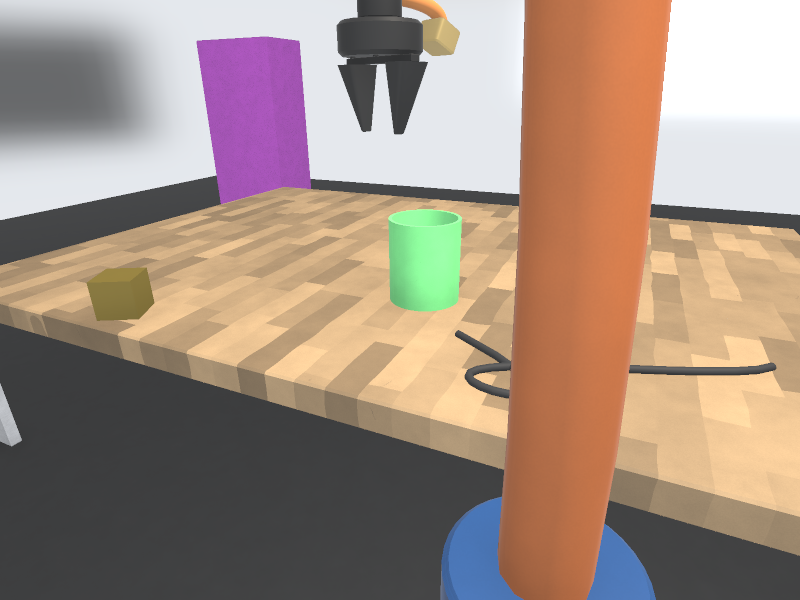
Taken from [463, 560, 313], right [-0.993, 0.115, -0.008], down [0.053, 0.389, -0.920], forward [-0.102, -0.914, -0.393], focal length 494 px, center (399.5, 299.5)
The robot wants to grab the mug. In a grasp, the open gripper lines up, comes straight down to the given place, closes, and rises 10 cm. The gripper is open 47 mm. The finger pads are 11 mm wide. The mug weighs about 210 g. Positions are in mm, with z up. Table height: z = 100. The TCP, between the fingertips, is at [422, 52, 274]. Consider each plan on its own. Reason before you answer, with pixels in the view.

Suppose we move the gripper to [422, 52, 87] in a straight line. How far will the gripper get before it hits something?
Path of the gripper's tip: [382, 132] to [385, 307]
Height above the table: 174 mm to -13 mm
After 85 mm, a finger hits the mug at [395, 222].
Answer: About 85 mm

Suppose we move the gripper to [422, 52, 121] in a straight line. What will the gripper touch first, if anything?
Path of the gripper's tip: [382, 132] to [385, 279]
Height above the table: 174 mm to 21 mm
After 84 mm, a finger hits the mug at [395, 222].
Answer: The mug

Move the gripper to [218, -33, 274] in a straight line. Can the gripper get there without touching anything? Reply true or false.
Path of the gripper's tip: [382, 132] to [549, 123]
Height above the table: 174 mm to 174 mm
Nothing is in the way.
Answer: true

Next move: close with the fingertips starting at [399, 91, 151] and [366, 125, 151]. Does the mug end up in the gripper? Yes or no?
Open fingertips: [411, 262] and [449, 272]
Their height above the table: 51 mm
Way in: a finger hits the mug at [410, 225].
Answer: No

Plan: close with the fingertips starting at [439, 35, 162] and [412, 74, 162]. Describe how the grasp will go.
Open fingertips: [368, 239] and [396, 248]
Their height above the table: 62 mm
Way in: a finger hits the mug at [396, 222].
Answer: A finger hits the mug on the way in.
